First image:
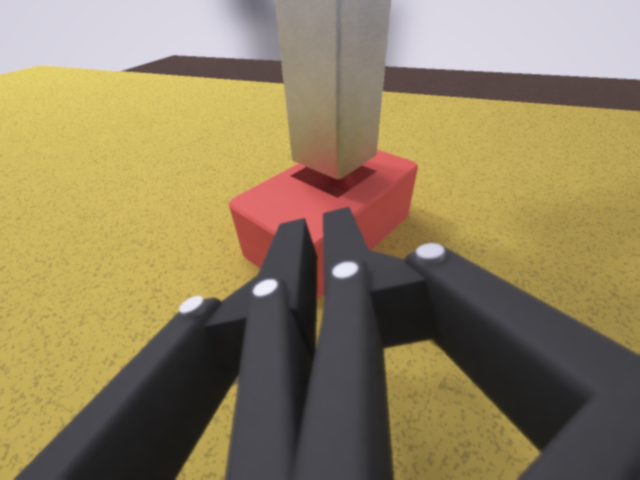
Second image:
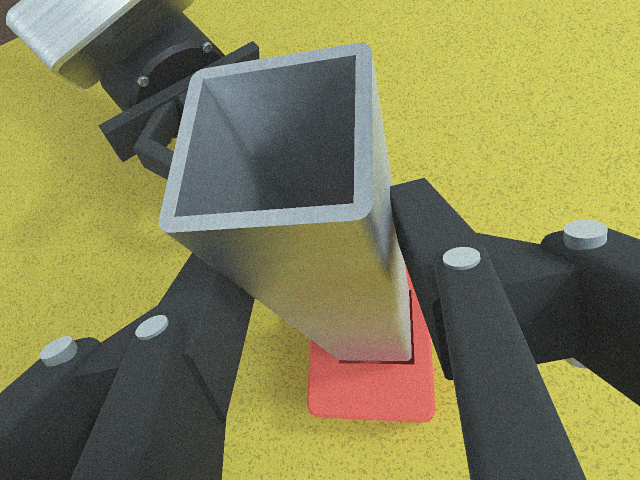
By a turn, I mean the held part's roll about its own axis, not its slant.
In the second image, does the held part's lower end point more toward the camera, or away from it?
Away

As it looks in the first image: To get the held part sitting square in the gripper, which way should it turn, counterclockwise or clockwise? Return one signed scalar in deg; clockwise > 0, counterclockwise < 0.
-11.8
